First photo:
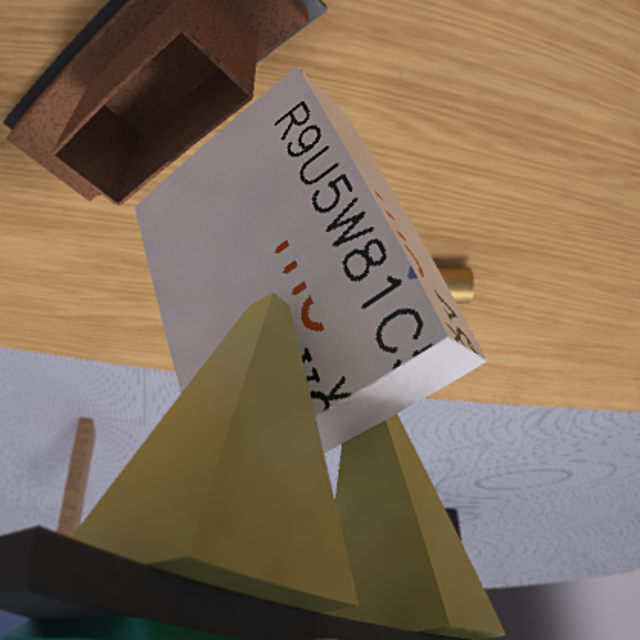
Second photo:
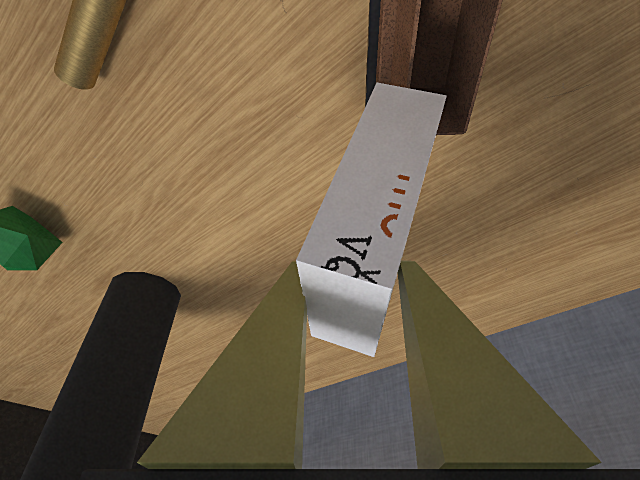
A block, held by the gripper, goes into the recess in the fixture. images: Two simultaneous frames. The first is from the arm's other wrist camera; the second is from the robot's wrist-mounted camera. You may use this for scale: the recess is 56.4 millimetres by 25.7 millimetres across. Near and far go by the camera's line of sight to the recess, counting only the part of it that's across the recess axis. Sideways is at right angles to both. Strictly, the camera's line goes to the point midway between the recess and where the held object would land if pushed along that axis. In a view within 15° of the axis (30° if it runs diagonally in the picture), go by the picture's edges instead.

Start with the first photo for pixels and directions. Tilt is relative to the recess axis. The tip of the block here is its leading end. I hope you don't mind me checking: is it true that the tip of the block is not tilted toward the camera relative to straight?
No
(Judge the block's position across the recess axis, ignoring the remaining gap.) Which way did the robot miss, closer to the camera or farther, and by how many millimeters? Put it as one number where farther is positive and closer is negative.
-9.1 mm
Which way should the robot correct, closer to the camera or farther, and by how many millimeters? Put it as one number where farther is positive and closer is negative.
+9.1 mm
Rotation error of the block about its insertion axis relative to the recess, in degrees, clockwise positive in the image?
+2
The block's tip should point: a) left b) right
b
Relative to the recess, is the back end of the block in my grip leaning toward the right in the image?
Yes
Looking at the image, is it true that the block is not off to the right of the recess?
No
